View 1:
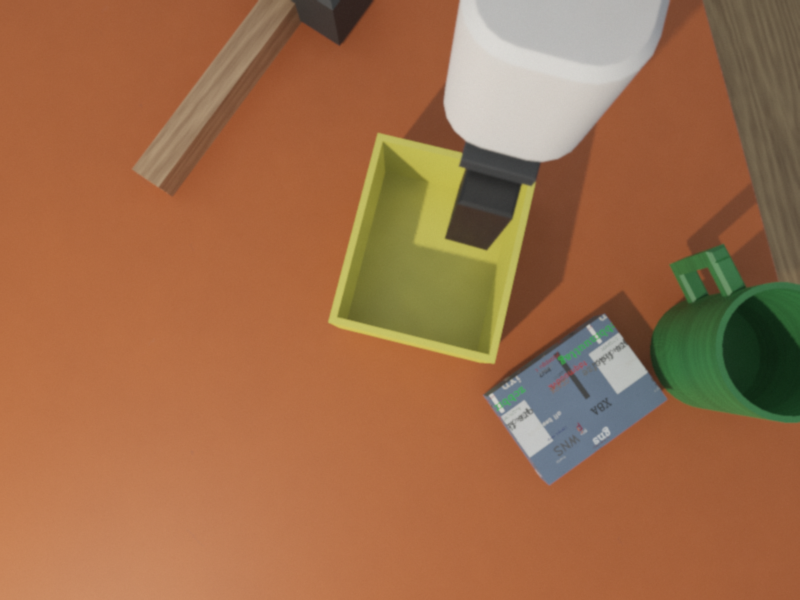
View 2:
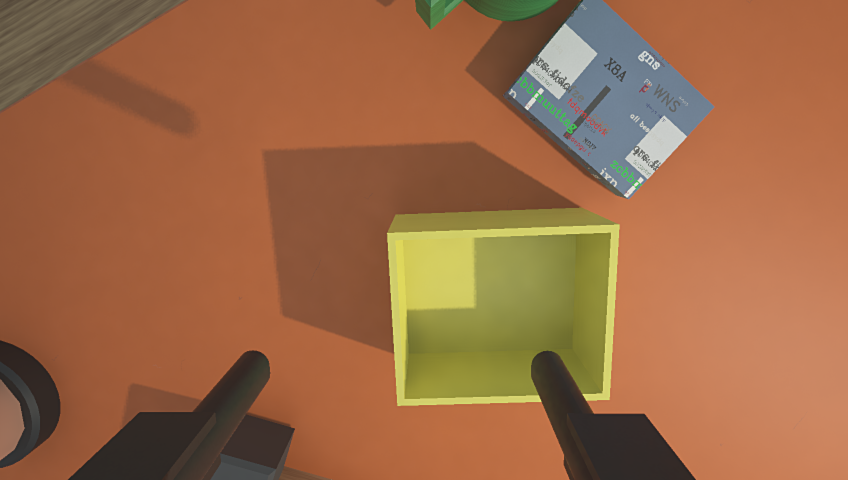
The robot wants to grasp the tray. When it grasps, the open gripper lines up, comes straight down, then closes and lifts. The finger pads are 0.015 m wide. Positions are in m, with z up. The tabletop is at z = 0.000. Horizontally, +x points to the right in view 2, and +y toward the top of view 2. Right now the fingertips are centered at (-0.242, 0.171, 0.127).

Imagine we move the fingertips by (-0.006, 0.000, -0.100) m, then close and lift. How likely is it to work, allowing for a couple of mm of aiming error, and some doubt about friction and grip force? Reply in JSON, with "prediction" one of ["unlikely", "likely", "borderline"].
{"prediction": "likely"}
